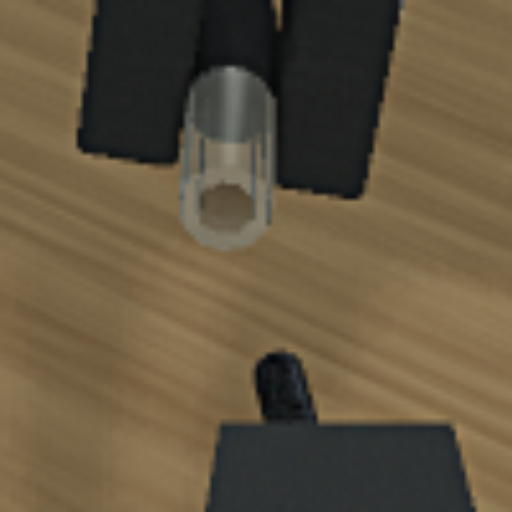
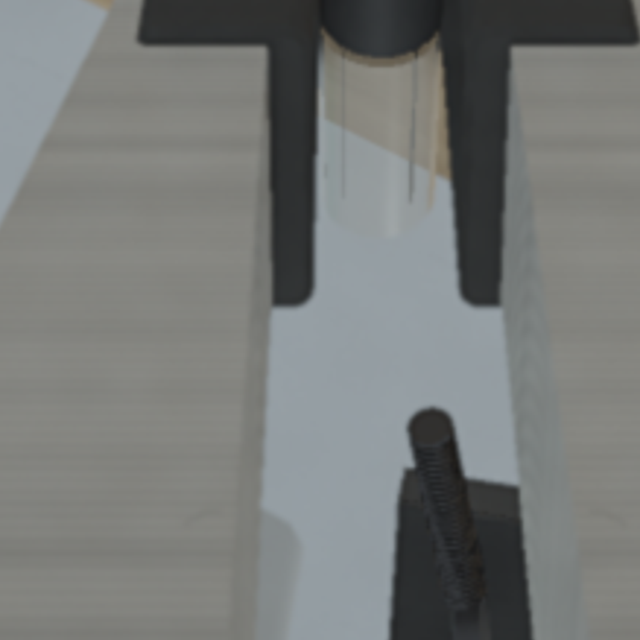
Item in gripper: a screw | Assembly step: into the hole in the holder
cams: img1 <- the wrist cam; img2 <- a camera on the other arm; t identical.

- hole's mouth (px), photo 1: (225, 208)
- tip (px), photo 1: (277, 371)
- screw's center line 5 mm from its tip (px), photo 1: (287, 407)
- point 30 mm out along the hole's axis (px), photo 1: (215, 413)
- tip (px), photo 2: (430, 425)
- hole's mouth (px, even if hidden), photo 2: (378, 193)
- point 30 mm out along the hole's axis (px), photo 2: (374, 427)
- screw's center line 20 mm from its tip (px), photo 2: (459, 566)
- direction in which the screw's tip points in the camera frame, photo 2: [-0.15, -0.76, -0.64]
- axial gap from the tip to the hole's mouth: 26.4 mm
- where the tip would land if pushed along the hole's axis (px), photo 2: (439, 217)
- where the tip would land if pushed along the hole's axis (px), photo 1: (280, 195)

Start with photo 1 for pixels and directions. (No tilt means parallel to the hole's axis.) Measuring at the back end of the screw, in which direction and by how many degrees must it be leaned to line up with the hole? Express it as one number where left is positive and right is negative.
+8.9°

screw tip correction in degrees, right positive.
8.9

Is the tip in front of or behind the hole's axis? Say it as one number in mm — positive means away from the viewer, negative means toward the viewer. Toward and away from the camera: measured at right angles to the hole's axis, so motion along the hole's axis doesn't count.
-1.5

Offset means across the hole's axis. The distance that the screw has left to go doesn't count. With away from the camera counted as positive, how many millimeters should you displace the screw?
1.5 mm
